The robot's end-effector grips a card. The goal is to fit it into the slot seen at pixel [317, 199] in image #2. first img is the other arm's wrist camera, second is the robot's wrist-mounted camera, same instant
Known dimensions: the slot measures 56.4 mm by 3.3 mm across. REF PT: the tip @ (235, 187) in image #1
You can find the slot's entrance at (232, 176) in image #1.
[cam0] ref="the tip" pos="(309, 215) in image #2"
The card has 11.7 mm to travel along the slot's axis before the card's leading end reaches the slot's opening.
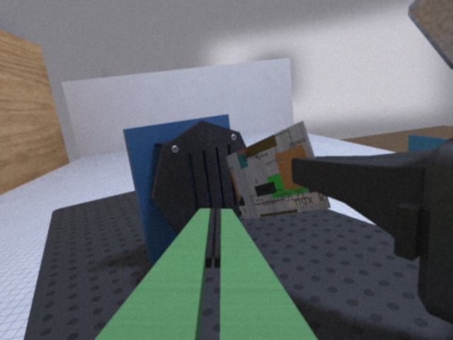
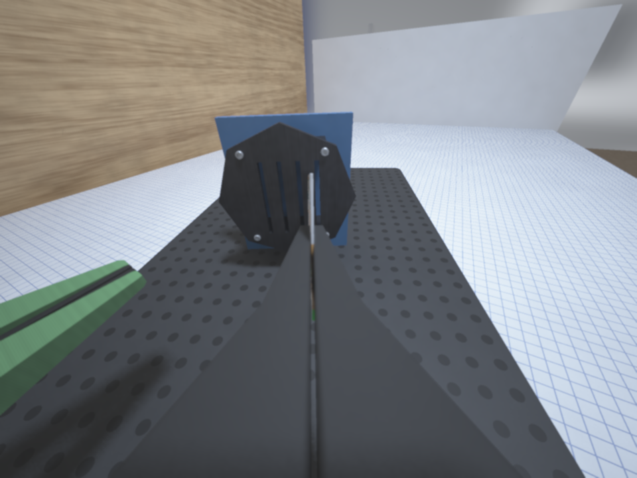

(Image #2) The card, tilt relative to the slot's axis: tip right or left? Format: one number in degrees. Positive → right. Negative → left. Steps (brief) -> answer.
Tip at (309, 215)
50 mm back along its center line: (310, 230)
If it were straight, that would be at (308, 260)
The difference has a component of 2.9 px right
At about 1.93 px/mm, that's 2.9 / 1.93 = 1.5 mm
Its rear end leans asin(1.5 / 50) = 2° that way, so its tip points left
So: -2
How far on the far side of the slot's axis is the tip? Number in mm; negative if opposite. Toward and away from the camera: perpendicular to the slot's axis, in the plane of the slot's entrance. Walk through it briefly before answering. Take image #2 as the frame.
Image #2: tip at (309, 215), slot at (317, 199)
Image #1: tip at (235, 187), slot at (232, 176)
Let g be the gap along the axis, d the offset away from image #2's camera, and s the offset to the right in image #2
s ≈ -6.7 mm
In image #2 it looks 10.7 mm out along the axis: 0.42 g + 0.91 d + 0.04 s = 10.7
In image #1 it looks 4.4 mm out along the axis: 0.61 g + 0.31 d + 0.73 s = 4.4
Solving: g = 11.9 mm, d = 6.6 mm
So: 6.6
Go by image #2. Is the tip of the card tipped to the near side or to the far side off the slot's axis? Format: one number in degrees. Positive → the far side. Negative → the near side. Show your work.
Tip at (309, 215)
50 mm back along its center line: (310, 230)
If it were straight, that would be at (308, 260)
The difference has a component of 25.9 px to the near side
At about 1.56 px/mm, that's 25.9 / 1.56 = 16.6 mm
Its rear end leans asin(16.6 / 50) = 19° that way, so its tip points to the far side
So: 19
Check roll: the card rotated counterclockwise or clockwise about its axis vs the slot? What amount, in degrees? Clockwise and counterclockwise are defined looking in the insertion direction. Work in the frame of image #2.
2° clockwise
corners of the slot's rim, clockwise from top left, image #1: (227, 144), (230, 144), (237, 205), (234, 206)
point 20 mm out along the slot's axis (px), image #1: (246, 179)
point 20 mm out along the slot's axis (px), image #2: (318, 211)
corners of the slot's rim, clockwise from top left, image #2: (314, 160), (319, 160), (320, 231), (316, 231)
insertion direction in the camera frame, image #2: [-0.03, -0.57, 0.82]
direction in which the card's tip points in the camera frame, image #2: [-0.05, -0.26, 0.96]
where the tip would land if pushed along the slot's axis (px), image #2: (309, 207)
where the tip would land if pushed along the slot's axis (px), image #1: (226, 185)
